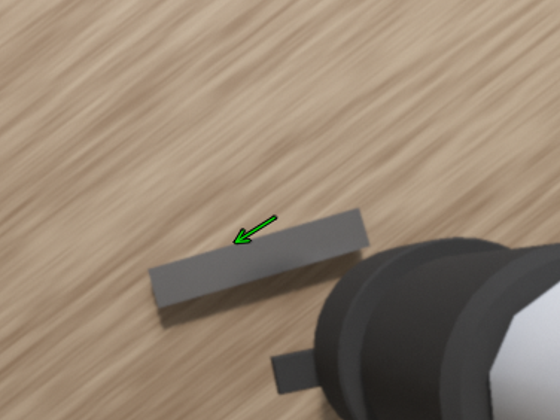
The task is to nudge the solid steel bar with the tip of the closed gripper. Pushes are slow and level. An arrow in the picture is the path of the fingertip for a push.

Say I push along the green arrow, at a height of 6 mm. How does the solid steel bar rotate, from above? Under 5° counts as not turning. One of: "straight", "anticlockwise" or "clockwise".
straight
